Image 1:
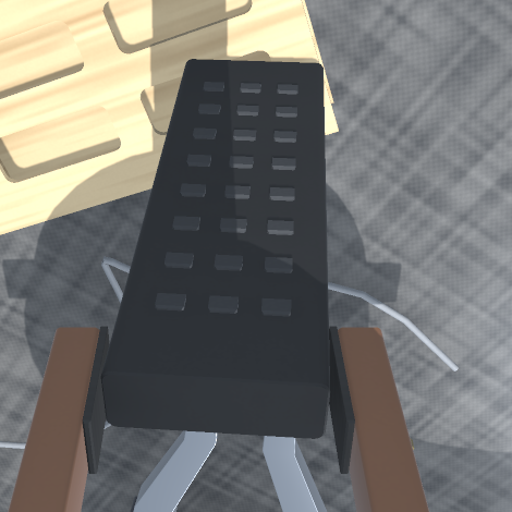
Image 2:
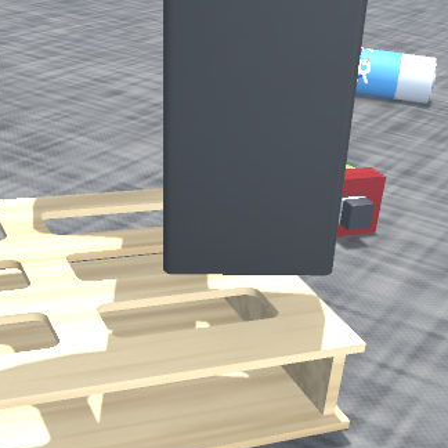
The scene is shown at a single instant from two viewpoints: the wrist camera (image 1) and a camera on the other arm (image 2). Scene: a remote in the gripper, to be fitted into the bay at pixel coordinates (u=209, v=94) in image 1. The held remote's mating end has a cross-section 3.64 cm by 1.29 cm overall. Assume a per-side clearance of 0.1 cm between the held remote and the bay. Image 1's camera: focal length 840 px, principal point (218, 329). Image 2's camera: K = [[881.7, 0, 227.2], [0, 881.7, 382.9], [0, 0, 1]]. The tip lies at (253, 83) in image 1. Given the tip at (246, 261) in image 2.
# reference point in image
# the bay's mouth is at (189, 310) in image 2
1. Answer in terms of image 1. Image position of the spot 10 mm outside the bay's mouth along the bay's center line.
(208, 109)
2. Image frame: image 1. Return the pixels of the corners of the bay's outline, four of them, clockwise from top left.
(137, 91), (267, 47), (283, 97), (156, 137)
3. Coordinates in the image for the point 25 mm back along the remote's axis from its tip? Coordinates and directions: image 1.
(248, 128)
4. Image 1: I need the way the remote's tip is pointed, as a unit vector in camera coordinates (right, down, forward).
[0.08, -0.66, 0.75]
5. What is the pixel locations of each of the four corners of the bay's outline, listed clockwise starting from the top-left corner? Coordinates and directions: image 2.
(93, 304), (254, 285), (283, 316), (113, 339)
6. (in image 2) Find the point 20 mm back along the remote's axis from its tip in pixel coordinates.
(252, 174)
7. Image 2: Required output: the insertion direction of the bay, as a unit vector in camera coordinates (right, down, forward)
[-0.09, 0.83, 0.55]
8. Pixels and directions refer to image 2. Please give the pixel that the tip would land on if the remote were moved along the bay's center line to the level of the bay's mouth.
(242, 298)
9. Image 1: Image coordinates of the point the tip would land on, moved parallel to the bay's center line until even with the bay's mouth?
(253, 70)
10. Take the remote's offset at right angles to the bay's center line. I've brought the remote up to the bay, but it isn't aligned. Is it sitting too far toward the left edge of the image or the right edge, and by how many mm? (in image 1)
The right edge, 11.8 mm
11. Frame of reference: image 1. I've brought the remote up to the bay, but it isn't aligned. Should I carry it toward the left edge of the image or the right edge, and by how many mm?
The left edge, 11.8 mm
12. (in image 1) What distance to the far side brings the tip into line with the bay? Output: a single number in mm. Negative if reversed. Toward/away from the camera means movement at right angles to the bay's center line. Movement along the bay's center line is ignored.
7.5
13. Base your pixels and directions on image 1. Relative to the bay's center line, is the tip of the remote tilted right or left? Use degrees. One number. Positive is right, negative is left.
3
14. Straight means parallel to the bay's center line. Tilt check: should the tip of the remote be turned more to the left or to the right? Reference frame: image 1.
left
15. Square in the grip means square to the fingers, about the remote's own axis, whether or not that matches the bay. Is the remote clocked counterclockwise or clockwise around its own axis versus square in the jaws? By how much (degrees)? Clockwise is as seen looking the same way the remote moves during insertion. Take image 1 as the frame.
0°
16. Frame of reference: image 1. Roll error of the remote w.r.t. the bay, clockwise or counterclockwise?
Clockwise
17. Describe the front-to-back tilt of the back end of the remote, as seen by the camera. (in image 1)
Leaning away from the camera
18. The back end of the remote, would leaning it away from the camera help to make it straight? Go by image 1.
No
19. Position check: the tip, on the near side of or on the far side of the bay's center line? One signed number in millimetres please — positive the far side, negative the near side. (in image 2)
8.1
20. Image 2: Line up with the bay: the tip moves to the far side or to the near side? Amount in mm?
8.1 mm to the near side
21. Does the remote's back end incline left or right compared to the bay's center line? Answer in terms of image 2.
Left
